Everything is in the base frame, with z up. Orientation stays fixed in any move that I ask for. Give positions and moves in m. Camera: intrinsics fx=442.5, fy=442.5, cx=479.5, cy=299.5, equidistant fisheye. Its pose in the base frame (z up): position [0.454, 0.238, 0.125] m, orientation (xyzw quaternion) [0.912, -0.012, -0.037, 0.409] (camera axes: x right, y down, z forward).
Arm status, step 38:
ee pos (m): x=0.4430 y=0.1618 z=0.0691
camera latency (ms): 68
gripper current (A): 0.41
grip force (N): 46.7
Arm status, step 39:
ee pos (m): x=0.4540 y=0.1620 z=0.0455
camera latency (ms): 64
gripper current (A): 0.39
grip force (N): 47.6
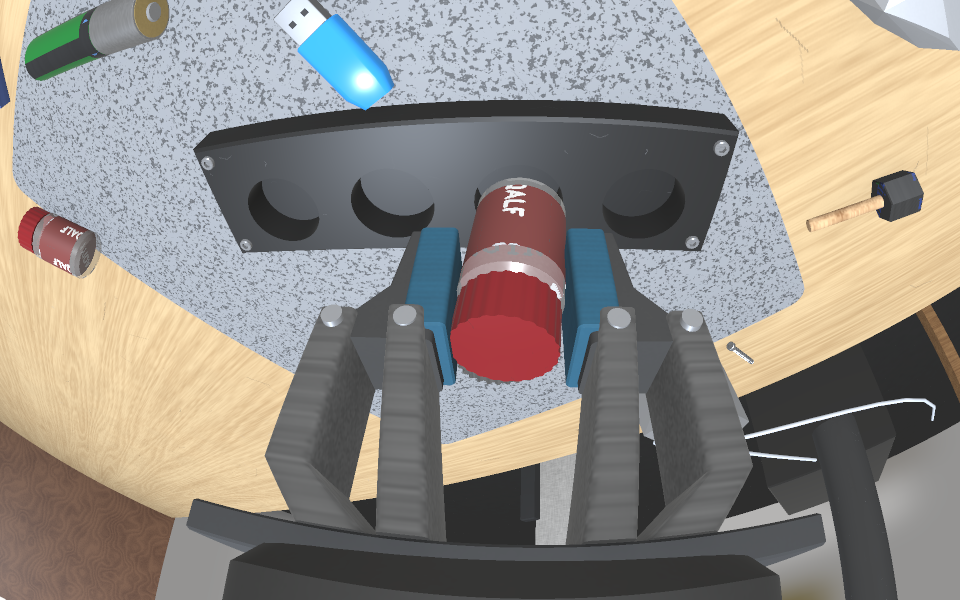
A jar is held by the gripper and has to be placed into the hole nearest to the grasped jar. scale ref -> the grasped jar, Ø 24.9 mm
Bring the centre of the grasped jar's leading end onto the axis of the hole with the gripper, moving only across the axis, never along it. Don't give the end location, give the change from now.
x=-0.0008 y=-0.0049 z=0.0000
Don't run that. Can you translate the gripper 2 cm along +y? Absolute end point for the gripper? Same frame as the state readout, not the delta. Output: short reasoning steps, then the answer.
Now at x=0.4540 y=0.1620 z=0.0455
Move by x=0.0000 y=0.0200 z=0.0000
x: 0.4540 + 0.0000 = 0.4540
y: 0.1620 + 0.0200 = 0.1820
z: 0.0455 + 0.0000 = 0.0455
=> x=0.4540 y=0.1820 z=0.0455
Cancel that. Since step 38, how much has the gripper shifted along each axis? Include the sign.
x=0.0110 y=0.0002 z=-0.0236
